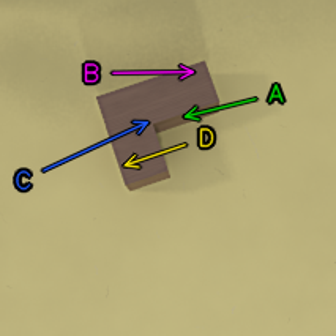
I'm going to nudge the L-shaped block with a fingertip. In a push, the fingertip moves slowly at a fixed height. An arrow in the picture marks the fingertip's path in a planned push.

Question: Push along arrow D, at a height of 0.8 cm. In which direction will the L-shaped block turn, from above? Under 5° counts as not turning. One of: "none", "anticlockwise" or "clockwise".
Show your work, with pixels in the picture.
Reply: The push goes from [185, 144] to [125, 165].
In the picture, it goes mostly left.
The center of mass is at [153, 120].
The push's line passes below the center of mass.
Pushing left, below the center of mass, turns it clockwise.
Answer: clockwise
